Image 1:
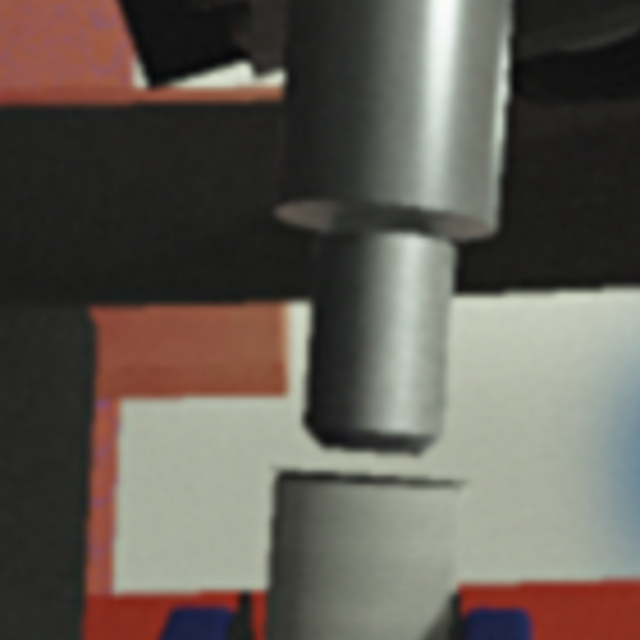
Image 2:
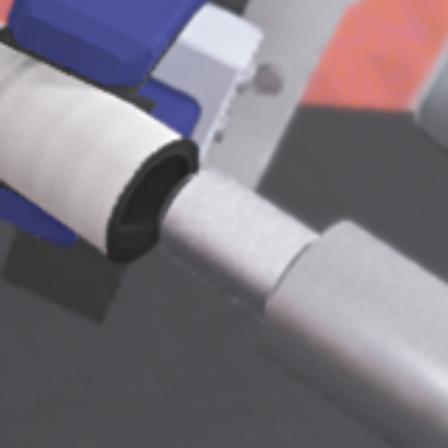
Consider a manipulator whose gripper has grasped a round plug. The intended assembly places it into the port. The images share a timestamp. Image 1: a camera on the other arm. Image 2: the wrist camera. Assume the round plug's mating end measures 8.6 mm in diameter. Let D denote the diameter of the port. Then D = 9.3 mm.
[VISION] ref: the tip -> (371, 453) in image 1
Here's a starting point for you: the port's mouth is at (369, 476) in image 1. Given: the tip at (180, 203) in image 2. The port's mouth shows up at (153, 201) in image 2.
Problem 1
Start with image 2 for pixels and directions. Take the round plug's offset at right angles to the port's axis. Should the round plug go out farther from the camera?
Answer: No
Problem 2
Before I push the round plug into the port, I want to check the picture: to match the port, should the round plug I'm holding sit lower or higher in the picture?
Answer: lower
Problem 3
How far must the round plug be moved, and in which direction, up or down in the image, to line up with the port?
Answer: 1 mm down
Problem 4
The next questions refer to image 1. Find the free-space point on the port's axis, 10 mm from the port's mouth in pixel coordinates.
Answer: (380, 315)
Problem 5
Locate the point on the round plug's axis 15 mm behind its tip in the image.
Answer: (386, 205)
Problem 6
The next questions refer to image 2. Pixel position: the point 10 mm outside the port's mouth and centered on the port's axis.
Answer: (244, 262)
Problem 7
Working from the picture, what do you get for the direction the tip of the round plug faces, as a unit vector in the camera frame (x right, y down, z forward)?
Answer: [-0.83, -0.54, 0.14]
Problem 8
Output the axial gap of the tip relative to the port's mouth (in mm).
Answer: 1 mm
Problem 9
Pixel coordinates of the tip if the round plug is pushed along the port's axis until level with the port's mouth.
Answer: (167, 195)
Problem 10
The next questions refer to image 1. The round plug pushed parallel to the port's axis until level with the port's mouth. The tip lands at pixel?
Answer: (369, 477)
